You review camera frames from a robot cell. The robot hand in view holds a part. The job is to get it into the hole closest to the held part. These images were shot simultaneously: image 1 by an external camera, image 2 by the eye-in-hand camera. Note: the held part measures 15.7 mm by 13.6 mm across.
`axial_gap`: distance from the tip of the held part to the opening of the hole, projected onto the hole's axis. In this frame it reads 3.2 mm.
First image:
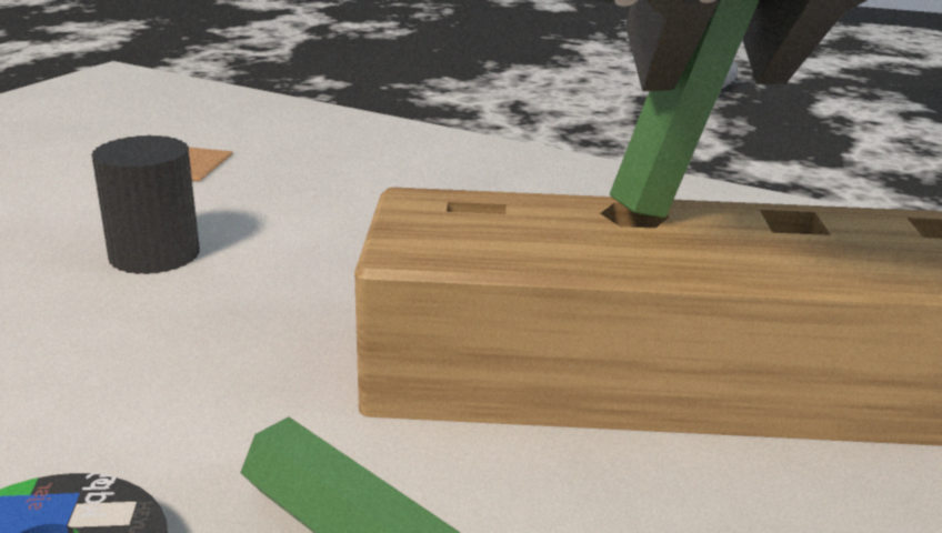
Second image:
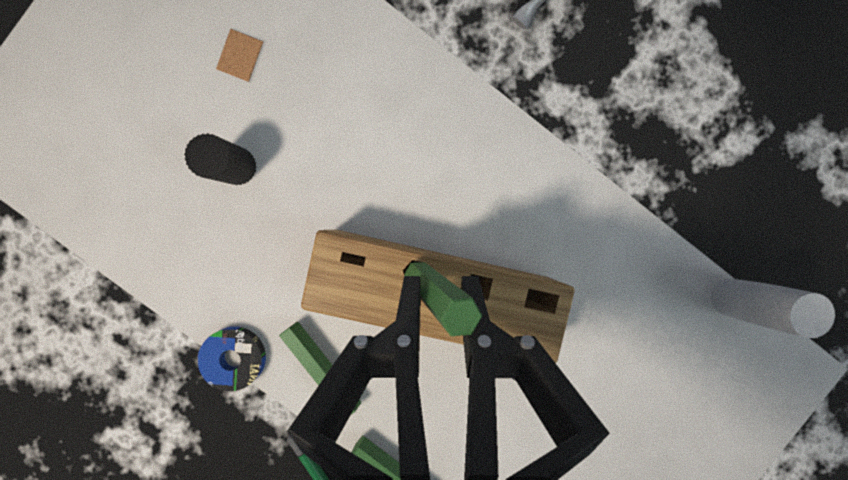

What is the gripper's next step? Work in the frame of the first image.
Tilt the part's tail end 14.4° left, pivoting on its tip. Roll it 12.9° clockwise, as seen from its tail end. Move the part 1 mm left. Then push it straight in.
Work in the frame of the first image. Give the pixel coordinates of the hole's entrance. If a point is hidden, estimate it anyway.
[634, 215]
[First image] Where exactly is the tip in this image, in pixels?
[639, 202]
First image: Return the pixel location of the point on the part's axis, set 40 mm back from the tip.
[708, 34]
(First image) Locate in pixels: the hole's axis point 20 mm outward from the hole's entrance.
[644, 131]
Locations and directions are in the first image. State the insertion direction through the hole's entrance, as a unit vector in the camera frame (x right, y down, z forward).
[-0.03, 0.89, 0.45]
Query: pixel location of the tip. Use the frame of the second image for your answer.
[417, 274]
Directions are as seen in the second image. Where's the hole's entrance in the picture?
[416, 273]
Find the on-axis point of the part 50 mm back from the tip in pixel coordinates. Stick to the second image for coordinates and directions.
[446, 302]
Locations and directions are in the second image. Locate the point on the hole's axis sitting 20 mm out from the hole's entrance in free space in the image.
[416, 278]
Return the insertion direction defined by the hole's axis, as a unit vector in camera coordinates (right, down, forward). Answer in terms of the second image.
[-0.02, -0.04, 1.00]
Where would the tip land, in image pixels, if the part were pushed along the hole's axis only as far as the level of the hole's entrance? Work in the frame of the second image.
[417, 273]
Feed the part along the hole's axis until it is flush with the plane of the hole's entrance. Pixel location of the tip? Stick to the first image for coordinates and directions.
[637, 215]
